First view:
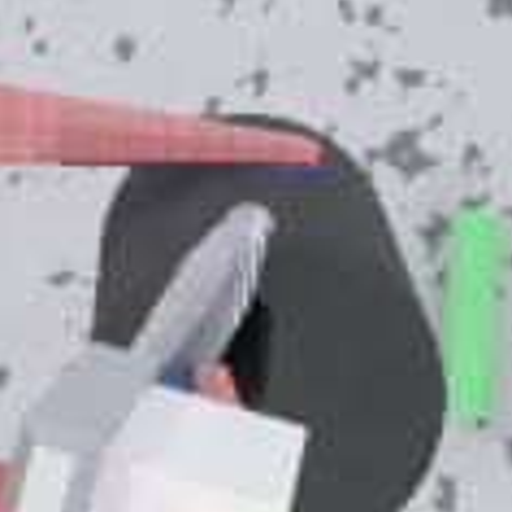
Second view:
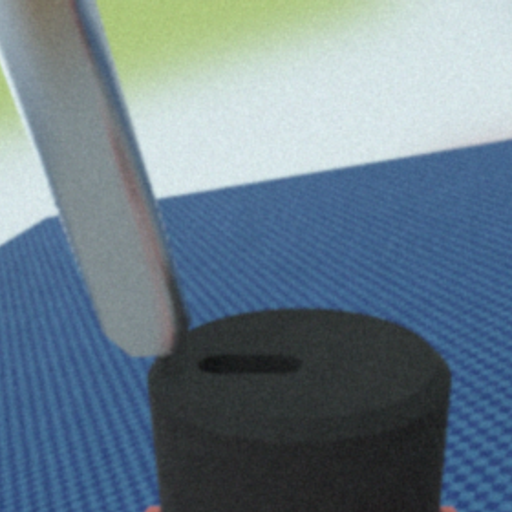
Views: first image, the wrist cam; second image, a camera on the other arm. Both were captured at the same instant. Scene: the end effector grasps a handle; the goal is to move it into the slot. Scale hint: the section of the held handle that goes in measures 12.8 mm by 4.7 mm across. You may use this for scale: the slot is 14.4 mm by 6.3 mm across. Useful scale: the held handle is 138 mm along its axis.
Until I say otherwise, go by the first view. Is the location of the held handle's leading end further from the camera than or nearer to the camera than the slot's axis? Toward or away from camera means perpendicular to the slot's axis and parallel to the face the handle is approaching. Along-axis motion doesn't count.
nearer

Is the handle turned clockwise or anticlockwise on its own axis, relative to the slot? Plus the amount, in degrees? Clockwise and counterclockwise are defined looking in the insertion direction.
clockwise, 13 deg

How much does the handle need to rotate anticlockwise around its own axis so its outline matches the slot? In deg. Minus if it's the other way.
13

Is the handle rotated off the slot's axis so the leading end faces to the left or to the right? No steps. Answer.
right

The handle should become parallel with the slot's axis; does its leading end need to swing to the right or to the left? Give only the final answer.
left

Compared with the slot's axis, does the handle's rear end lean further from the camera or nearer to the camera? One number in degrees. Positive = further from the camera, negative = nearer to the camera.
-12

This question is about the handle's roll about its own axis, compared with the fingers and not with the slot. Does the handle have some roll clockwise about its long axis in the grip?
yes
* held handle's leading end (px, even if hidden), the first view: [242, 255]
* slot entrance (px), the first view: [243, 354]
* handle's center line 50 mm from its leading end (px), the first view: [202, 309]
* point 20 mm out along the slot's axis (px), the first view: [250, 417]
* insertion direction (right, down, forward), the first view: [-0.01, -0.30, 0.95]
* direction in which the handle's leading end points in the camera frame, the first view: [0.10, -0.11, 0.99]
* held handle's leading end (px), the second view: [155, 350]
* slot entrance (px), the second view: [249, 364]
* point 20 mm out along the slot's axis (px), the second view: [244, 218]
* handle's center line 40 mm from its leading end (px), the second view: [46, 31]
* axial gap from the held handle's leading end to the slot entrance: 2.4 mm
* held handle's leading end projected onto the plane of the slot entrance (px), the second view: [157, 366]
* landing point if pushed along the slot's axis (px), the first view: [242, 249]

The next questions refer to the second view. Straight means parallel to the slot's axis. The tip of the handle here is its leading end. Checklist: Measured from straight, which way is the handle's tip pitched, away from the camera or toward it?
The tip is pitched 5° away from the camera.

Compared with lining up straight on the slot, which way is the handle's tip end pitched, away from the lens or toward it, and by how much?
Away from the lens, 5°
